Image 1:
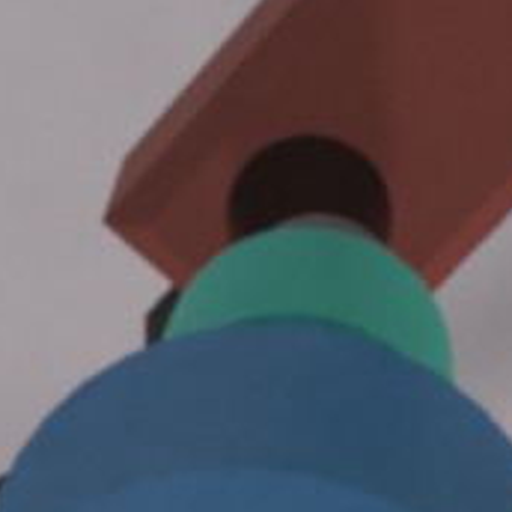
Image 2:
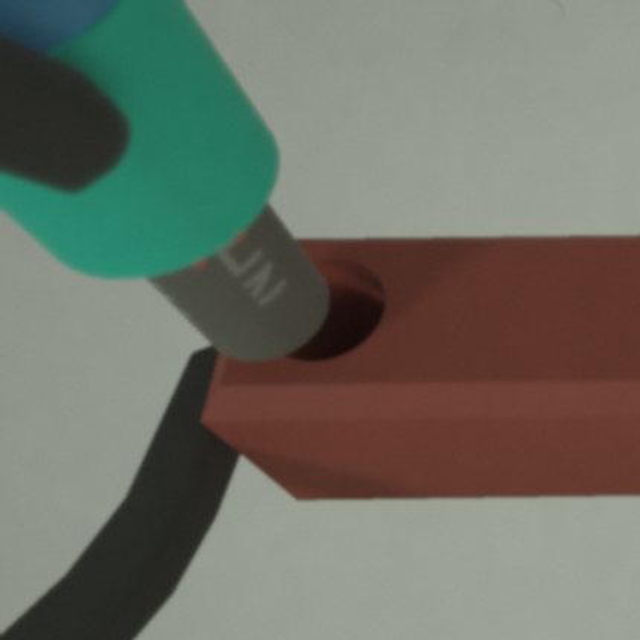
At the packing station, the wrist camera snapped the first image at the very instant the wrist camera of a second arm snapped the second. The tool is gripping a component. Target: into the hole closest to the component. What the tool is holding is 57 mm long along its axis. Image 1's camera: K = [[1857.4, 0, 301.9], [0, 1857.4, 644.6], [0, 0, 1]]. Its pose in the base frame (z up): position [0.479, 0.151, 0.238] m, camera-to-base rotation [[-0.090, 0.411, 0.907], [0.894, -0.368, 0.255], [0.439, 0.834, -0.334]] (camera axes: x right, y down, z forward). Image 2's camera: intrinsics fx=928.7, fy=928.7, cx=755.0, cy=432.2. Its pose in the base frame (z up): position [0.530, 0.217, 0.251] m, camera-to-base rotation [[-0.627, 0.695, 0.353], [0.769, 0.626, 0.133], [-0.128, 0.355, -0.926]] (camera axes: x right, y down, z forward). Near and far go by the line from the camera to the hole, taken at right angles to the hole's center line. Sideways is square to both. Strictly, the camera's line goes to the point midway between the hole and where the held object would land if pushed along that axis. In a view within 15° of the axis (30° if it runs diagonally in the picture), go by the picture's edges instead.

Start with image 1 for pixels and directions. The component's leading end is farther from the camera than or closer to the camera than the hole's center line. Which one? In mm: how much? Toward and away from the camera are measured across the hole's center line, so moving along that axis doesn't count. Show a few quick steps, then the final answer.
Image 1: tip at (319, 292), hole at (309, 219)
Image 2: tip at (270, 312), hole at (324, 309)
Let g be the gap along the axis, d the offset away from image 1's camera, and s the offset to the right in image 1
s ≈ 0.4 mm
In image 1 it looks 4.5 mm out along the axis: 0.25 g + 0.97 d - 0.01 s = 4.5
In image 2 it looks 1.9 mm out along the axis: 0.65 g - 0.09 d - 0.76 s = 1.9
Solving: g = 3.9 mm, d = 3.6 mm
Answer: farther, 3.6 mm
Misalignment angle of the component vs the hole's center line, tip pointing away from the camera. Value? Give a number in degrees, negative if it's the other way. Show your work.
Tip at (319, 292)
30 mm back along its center line: (292, 472)
If it were straight, that would be at (329, 470)
The difference has a component of 0.1 px closer to the camera
At about 19.2 px/mm, that's 0.1 / 19.2 = 0.0 mm
Its back end leans asin(0.0 / 30) = 0° that way
Answer: 0
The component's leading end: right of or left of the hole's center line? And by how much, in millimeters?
right, 0.4 mm
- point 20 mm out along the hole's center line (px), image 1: (313, 312)
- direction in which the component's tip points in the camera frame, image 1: [0.05, -0.46, 0.89]
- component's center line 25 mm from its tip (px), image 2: (60, 67)
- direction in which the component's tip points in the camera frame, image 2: [0.04, 0.47, 0.88]
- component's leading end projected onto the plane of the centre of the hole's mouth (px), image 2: (292, 337)
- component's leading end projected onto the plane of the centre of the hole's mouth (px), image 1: (318, 274)
